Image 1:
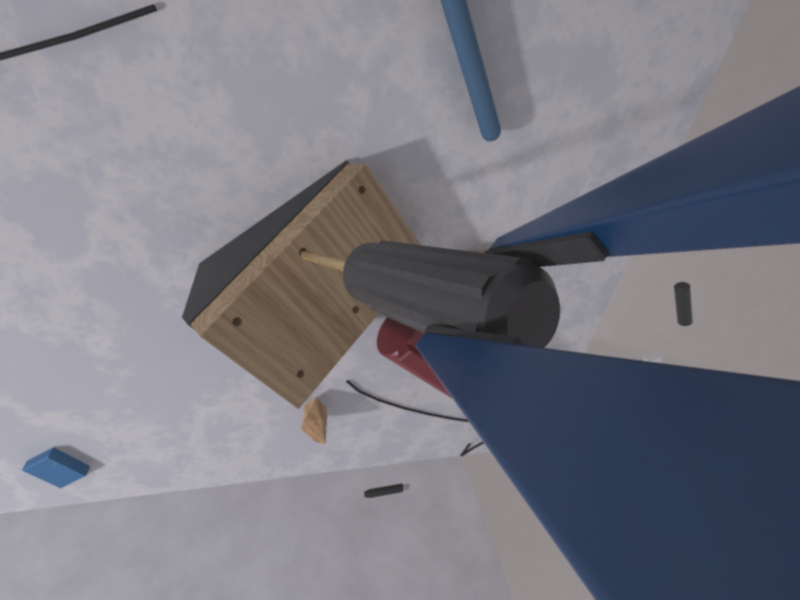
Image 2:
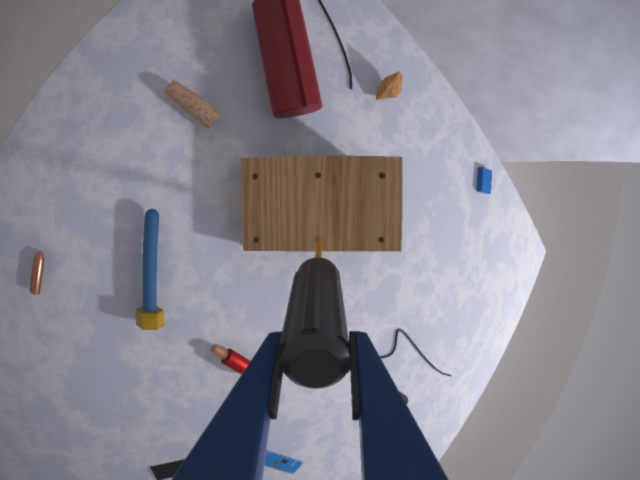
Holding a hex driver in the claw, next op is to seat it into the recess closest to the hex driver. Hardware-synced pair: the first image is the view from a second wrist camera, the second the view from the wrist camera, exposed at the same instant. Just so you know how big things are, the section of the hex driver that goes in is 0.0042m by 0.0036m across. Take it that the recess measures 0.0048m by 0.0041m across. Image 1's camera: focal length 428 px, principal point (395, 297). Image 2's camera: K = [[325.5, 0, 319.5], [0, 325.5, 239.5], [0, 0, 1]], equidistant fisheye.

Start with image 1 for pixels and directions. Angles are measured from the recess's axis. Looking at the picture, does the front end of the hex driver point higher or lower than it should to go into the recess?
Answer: lower
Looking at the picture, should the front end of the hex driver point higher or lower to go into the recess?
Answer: higher
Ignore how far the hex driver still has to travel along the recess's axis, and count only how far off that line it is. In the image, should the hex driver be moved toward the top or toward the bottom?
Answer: Top
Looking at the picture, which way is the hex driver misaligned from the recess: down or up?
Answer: Down
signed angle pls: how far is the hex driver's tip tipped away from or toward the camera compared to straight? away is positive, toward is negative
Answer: +7.5°
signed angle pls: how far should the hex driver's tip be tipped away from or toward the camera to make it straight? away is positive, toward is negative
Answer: -7.5°
